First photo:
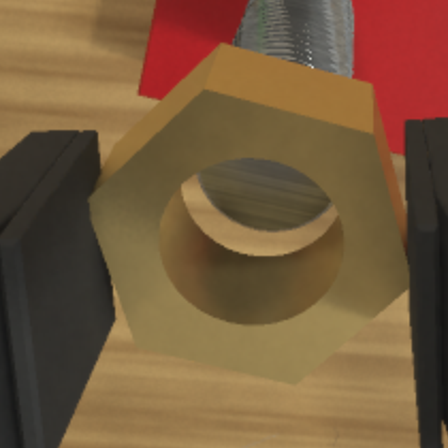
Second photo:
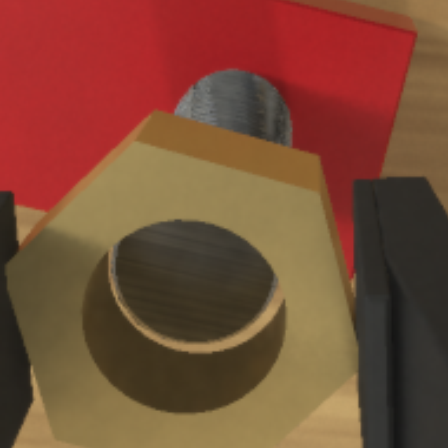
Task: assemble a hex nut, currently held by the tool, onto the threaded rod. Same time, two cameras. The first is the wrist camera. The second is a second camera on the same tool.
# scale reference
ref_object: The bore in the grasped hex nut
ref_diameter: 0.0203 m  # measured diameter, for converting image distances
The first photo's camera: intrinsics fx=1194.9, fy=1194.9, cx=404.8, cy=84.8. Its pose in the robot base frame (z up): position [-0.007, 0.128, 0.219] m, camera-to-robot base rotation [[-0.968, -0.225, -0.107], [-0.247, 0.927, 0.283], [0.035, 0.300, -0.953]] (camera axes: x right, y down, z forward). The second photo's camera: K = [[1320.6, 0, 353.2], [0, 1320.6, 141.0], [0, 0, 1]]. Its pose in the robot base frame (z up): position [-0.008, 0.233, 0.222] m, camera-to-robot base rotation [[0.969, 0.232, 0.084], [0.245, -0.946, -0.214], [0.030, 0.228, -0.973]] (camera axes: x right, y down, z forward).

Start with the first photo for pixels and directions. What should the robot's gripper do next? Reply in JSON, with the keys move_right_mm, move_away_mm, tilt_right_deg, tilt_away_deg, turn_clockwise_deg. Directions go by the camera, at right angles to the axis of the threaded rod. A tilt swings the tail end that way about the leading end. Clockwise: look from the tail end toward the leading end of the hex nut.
{"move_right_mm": 0.5, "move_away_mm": -1.3, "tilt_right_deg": 0, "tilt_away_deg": -1, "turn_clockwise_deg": 0}
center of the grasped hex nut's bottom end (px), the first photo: (263, 182)
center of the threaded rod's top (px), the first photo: (271, 163)
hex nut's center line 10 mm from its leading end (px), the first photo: (256, 216)
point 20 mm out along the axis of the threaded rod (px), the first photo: (258, 230)
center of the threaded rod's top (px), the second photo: (195, 267)
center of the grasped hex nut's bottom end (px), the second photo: (199, 267)
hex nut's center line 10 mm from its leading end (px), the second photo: (190, 295)
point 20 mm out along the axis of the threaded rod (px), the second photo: (177, 332)
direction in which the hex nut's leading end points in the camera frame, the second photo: [-0.03, -0.21, 0.98]
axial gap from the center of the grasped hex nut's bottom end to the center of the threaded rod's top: 3.2 mm
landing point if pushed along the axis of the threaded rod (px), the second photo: (201, 258)
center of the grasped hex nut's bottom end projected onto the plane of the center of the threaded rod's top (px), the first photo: (265, 172)
